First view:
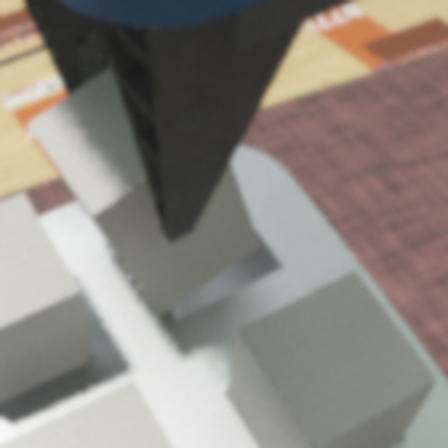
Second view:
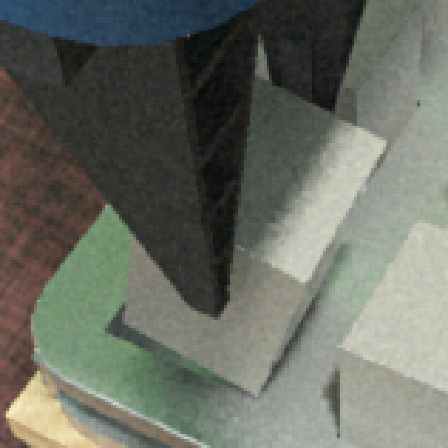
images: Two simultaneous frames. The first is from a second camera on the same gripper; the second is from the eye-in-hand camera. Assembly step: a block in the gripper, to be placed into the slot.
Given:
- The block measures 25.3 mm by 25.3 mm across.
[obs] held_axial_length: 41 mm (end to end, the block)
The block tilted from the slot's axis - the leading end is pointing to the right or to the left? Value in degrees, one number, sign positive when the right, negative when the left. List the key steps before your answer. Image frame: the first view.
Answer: Leading end at [177, 239]
30 mm back along its center line: [136, 160]
If it were straight, that would be at [178, 144]
The difference has a component of 41.7 px to the left
At about 5.5 px/mm, that's 41.7 / 5.5 = 7.6 mm
Its rear end leans asin(7.6 / 30) = 15° that way, so its leading end points to the right
Answer: 15
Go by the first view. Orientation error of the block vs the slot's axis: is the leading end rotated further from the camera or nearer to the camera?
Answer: Further
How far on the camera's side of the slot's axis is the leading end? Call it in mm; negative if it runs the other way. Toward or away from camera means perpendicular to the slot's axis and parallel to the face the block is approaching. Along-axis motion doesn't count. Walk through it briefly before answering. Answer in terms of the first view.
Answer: The first view: leading end at [177, 239], slot at [200, 247]
The second view: leading end at [225, 299], slot at [206, 302]
Let g be the gap along the axis, d the offset away from the first view's camera, and s the offset to the right in the first view
s ≈ -4.8 mm
In the first view it looks 1.5 mm out along the axis: 0.57 g + 0.82 d + 0.02 s = 1.5
In the second view it looks -0.1 mm out along the axis: 0.59 g - 0.27 d + 0.76 s = -0.1
Solving: g = 5.2 mm, d = -1.7 mm
Answer: 1.7
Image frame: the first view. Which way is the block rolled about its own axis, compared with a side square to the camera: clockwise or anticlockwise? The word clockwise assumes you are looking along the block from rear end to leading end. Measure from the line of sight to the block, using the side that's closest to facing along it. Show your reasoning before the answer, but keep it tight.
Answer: Across its leading end, its midline runs from [127, 273] to [226, 204]
Square to the camera, that would run from [123, 266] to [231, 211]
So it's rolled about 9° anticlockwise
Answer: Anticlockwise
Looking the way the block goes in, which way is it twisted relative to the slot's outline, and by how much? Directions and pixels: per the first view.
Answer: Counterclockwise, 2°
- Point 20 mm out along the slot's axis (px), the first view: [203, 189]
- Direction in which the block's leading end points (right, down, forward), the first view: [0.35, 0.43, 0.83]
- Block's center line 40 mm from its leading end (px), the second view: [263, 170]
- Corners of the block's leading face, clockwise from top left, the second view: [195, 208], [325, 277], [257, 397], [122, 322]
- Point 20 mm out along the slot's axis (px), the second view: [193, 229]
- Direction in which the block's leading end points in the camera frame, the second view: [-0.08, 0.38, 0.92]
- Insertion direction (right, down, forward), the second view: [0.13, 0.53, 0.84]
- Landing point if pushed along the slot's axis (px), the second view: [228, 317]
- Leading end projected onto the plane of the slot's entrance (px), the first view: [177, 253]
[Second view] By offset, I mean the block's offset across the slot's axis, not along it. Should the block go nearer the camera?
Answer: No
